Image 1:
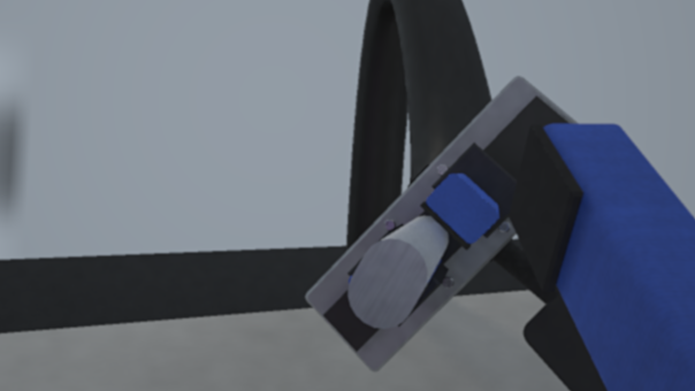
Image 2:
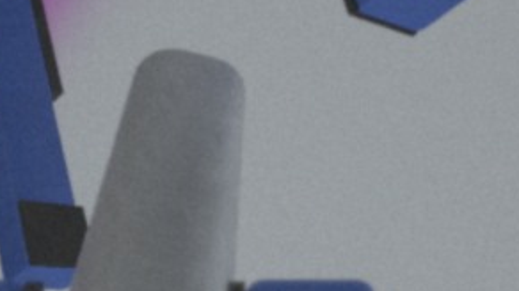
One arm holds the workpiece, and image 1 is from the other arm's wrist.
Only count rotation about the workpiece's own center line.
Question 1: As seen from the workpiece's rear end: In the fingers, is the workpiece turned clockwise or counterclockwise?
clockwise
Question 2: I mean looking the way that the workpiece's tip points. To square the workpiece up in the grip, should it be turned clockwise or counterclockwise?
counterclockwise
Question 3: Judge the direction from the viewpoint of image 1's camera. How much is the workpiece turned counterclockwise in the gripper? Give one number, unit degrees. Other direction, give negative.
13.6
